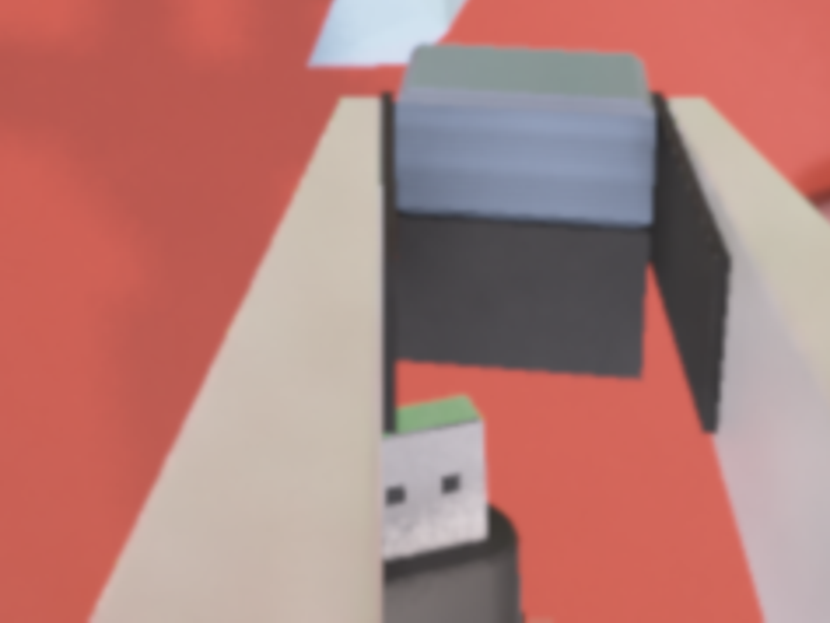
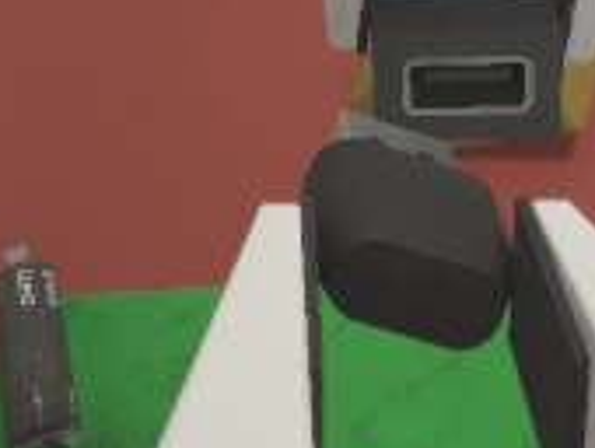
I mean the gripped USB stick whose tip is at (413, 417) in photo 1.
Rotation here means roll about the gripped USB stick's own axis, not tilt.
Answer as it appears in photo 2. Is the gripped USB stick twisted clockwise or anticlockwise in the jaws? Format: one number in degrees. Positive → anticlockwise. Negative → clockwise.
-20
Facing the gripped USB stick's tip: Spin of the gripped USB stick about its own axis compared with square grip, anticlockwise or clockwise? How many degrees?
anticlockwise, 20°
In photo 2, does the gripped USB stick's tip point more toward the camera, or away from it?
away
